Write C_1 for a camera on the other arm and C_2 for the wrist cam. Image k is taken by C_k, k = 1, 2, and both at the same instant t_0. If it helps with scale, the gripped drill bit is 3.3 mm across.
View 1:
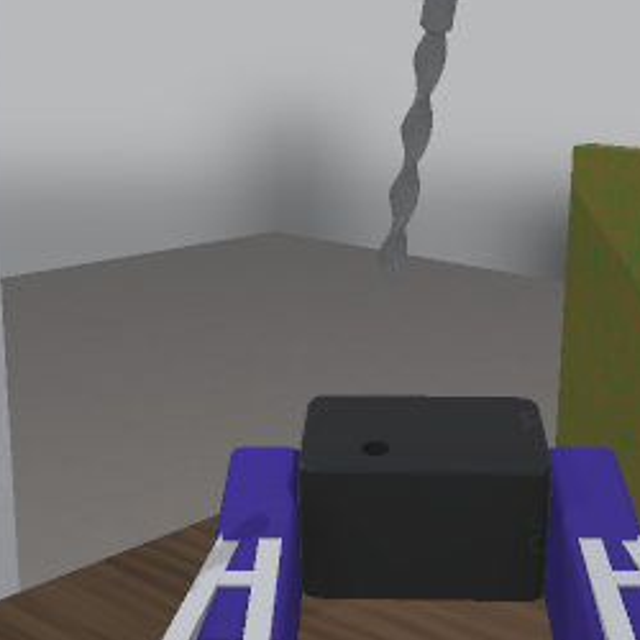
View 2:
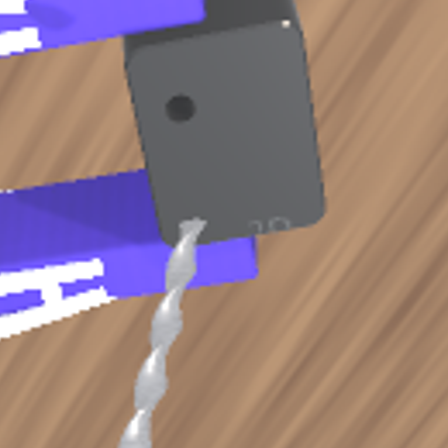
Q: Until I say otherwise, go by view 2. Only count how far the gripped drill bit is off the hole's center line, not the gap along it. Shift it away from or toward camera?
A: Toward
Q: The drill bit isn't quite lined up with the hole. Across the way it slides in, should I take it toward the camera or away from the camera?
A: toward
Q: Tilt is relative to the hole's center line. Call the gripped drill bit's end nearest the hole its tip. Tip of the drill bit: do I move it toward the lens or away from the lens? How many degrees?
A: Away from the lens, 10°
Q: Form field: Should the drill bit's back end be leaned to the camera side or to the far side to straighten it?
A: The back end should be leaned 10° to the camera side.
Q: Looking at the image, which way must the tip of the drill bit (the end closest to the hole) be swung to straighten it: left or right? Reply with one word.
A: left
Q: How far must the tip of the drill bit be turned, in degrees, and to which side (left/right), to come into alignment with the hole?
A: 16 degrees, left
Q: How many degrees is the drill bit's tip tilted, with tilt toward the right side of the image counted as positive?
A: 16°
